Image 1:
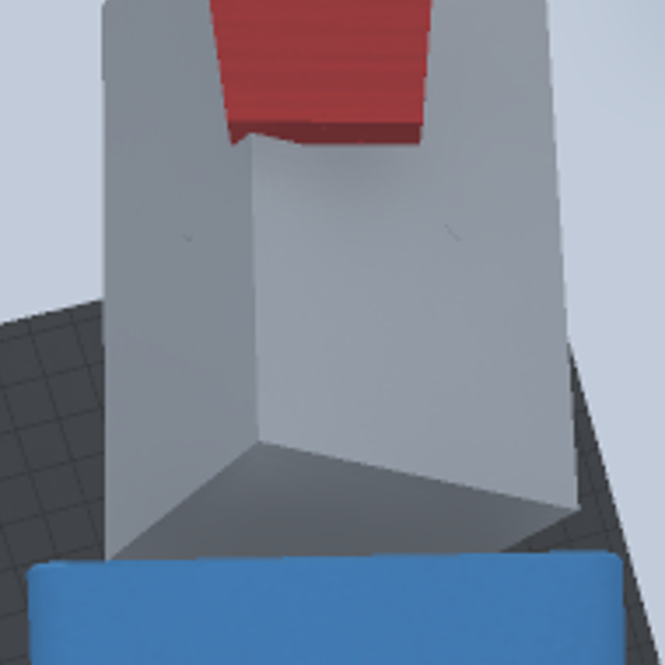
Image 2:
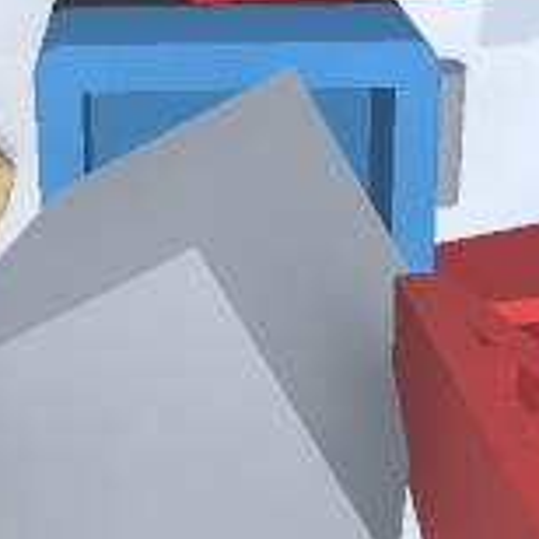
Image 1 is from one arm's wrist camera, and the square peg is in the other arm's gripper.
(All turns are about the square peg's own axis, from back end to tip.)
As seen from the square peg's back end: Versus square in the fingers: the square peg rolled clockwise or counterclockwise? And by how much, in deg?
counterclockwise, 30°
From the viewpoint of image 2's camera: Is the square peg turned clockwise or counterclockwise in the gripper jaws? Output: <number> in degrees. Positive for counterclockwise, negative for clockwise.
30
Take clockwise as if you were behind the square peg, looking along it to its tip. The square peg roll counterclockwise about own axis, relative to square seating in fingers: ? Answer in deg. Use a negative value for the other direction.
30
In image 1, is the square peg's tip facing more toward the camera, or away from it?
toward
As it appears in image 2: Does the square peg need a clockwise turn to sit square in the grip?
yes
